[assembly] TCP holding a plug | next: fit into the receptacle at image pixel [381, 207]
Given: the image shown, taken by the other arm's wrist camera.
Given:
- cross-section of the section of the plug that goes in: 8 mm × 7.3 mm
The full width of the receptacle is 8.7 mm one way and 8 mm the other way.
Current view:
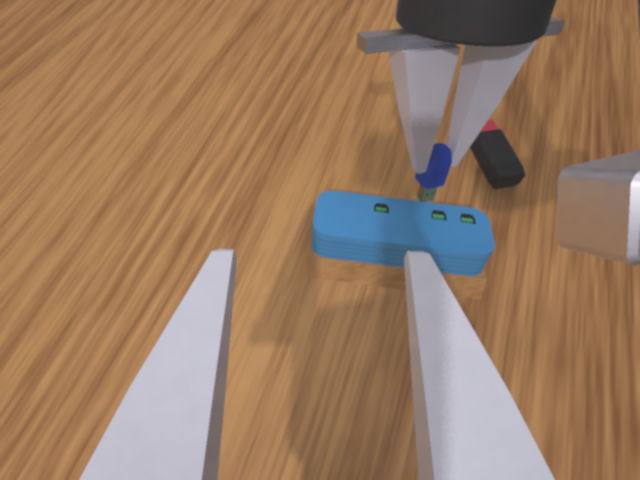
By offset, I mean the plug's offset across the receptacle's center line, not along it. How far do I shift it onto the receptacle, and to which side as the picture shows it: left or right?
22.1 mm to the left
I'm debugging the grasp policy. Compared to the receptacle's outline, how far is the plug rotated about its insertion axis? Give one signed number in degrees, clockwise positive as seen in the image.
-27°
